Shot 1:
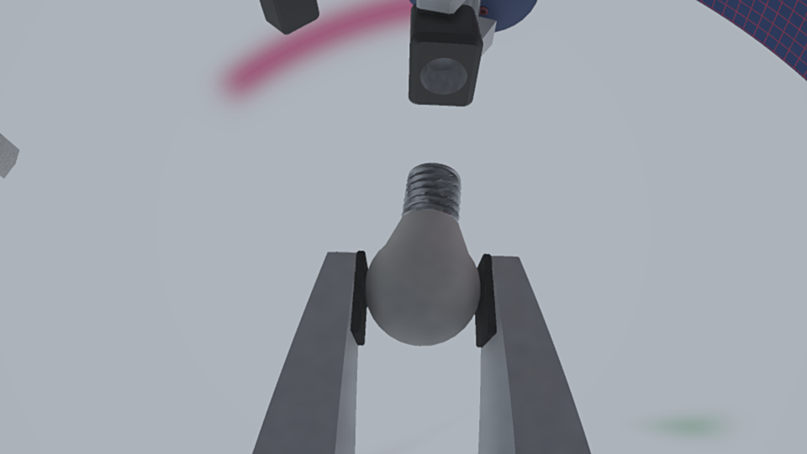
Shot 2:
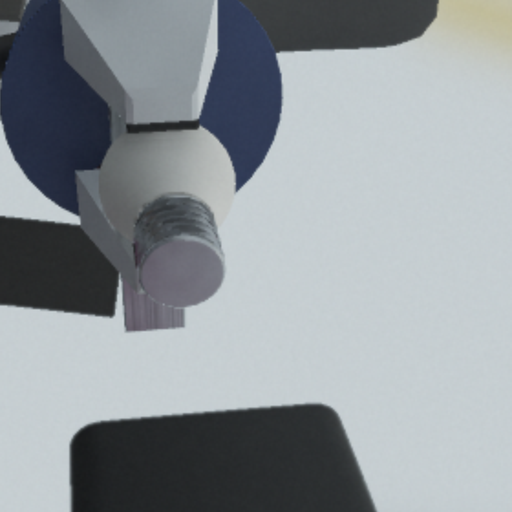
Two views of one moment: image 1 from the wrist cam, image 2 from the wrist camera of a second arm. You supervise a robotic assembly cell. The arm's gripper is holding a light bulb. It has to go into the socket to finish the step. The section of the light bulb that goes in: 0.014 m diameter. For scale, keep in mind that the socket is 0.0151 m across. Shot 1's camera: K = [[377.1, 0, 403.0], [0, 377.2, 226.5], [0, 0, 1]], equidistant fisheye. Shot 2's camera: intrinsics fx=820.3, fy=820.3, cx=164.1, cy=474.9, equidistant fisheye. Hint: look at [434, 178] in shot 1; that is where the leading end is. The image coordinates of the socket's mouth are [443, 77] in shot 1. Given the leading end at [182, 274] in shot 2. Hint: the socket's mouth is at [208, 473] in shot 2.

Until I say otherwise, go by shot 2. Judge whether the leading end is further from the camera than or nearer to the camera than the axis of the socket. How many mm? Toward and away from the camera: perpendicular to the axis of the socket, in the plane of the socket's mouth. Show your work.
Shot 2: leading end at [182, 274], socket at [208, 473]
Shot 1: leading end at [434, 178], socket at [443, 77]
Let g be the gap along the axis, d the offset away from shot 2's camera, and s the offset to the right in shot 2
s ≈ 2.2 mm
In shot 2 it looks 30.7 mm out along the axis: 0.69 g - 0.73 d + 0.01 s = 30.7
In shot 1 it looks -4.2 mm across the axis (right is positive): 0.95 d - 0.31 s = -4.2
Solving: g = 40.5 mm, d = -3.7 mm
Answer: nearer, 3.7 mm

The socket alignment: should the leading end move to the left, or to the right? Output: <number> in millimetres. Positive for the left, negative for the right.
2.2

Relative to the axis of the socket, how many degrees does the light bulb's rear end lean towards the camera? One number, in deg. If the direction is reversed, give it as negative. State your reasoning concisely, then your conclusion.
Leading end at [182, 274]
30 mm back along its center line: [166, 183]
If it were straight, that would be at [164, 198]
The difference has a component of 14.5 px nearer to the camera
At about 4.92 px/mm, that's 14.5 / 4.92 = 2.9 mm
Its rear end leans asin(2.9 / 30) = 6° that way, so its leading end points further from the camera
Answer: 6

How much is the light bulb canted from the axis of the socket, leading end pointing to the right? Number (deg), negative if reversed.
-2

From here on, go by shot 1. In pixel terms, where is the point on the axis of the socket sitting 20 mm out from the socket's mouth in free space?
[447, 118]

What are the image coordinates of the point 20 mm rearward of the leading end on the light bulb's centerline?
[427, 249]

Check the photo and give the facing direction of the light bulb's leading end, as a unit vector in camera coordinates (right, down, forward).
[0.13, -0.86, 0.49]

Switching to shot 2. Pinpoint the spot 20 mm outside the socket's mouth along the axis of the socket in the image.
[188, 374]

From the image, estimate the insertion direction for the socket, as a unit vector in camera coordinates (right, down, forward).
[0.09, 0.67, -0.73]

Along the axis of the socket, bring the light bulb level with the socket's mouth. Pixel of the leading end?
[222, 446]

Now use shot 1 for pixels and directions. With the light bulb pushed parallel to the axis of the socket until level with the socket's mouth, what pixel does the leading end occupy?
[430, 80]

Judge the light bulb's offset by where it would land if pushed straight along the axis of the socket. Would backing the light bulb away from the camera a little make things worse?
Yes

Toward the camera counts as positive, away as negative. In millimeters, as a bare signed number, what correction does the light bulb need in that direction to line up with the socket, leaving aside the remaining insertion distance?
1.1
